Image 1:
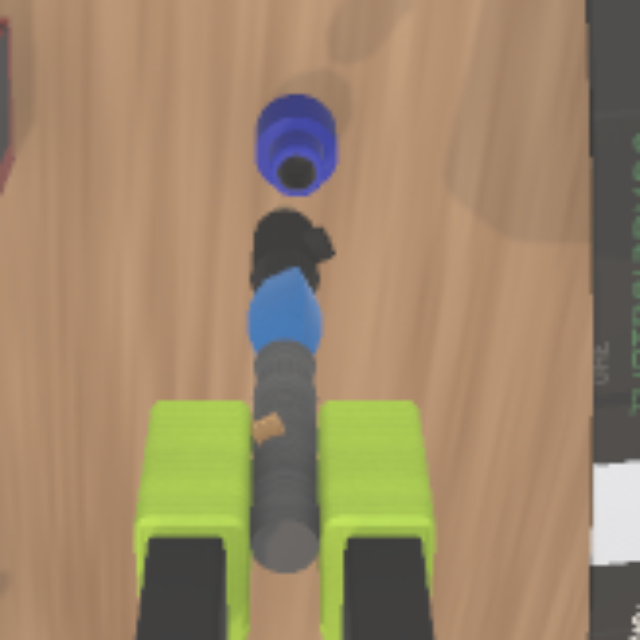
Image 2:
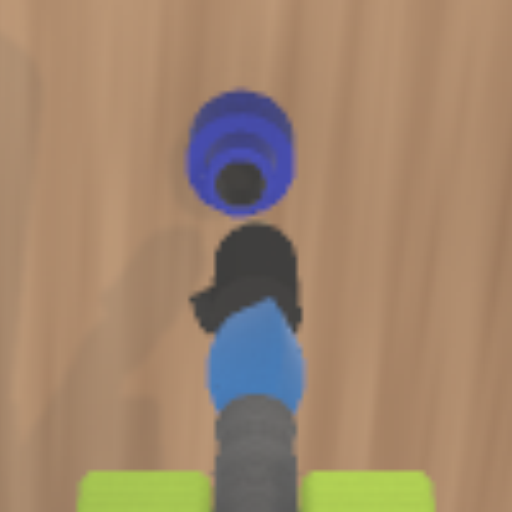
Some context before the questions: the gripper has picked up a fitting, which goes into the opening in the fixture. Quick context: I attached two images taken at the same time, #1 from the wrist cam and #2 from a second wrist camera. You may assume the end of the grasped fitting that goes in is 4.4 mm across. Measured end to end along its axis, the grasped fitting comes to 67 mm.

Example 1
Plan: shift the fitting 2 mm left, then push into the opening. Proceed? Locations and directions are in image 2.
Not yet. Swing the fitting's back end 3 deg toward the camera, pivoting on its tip. Then make that move, and push it straight in.
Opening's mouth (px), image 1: [297, 173]
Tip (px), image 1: [284, 220]
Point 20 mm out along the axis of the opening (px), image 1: [298, 243]
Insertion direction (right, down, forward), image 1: [0.00, -0.62, 0.78]
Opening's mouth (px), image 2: [240, 184]
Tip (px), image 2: [255, 237]
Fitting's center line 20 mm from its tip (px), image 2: [255, 333]
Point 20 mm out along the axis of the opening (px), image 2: [237, 258]
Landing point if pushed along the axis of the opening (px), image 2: [256, 186]
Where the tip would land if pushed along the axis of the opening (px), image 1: [284, 171]
